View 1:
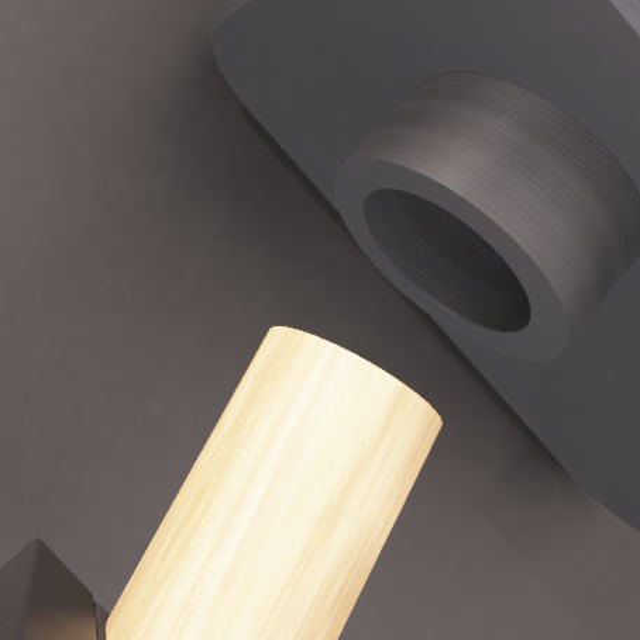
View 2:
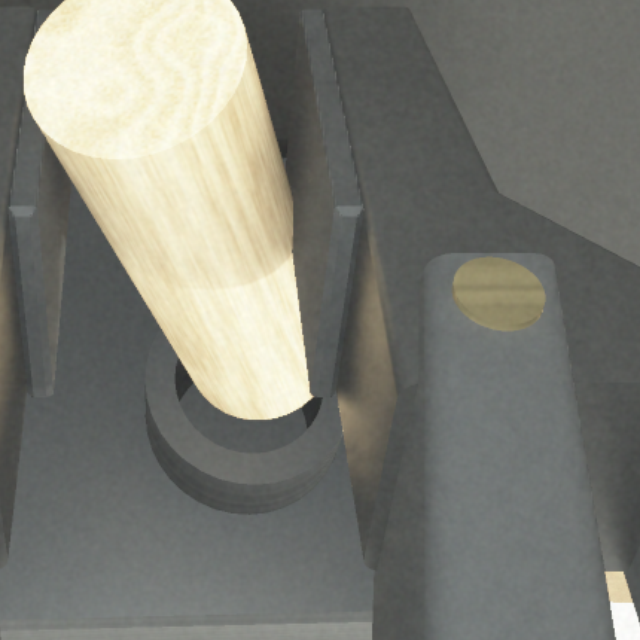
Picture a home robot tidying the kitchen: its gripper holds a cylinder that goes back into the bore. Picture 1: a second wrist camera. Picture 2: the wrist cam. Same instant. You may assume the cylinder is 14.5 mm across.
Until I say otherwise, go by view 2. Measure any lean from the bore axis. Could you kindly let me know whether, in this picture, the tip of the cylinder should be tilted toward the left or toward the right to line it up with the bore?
The tip should be tilted toward the left.
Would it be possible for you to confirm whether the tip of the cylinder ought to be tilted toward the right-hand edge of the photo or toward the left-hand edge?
It ought to be tilted toward the left-hand edge.
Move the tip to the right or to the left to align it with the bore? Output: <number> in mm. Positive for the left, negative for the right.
0
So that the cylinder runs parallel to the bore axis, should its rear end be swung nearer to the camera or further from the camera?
further
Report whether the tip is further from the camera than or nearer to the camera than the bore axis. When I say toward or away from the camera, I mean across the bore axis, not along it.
nearer
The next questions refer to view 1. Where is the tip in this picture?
[352, 377]
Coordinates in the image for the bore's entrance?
[442, 261]
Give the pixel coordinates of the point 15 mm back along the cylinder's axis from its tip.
[259, 557]
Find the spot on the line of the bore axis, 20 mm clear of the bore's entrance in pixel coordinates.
[284, 441]
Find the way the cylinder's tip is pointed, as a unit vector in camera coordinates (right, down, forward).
[0.52, -0.80, 0.29]
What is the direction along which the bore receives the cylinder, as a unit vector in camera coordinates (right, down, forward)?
[0.70, -0.65, 0.30]
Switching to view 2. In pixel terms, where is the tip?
[259, 346]
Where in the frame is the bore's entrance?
[249, 379]
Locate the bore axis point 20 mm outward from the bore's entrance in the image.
[263, 299]
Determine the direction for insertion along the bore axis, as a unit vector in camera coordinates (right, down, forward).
[0.00, 0.58, 0.82]
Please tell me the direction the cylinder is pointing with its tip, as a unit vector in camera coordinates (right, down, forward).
[0.23, 0.54, 0.81]
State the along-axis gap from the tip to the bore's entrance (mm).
13 mm
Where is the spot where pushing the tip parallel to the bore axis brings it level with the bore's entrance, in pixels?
[250, 395]
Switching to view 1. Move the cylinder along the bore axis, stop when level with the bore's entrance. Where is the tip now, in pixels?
[455, 260]
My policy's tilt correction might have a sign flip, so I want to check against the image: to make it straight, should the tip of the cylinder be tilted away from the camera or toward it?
The tip should be tilted away from the camera.
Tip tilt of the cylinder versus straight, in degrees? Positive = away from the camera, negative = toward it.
-4°
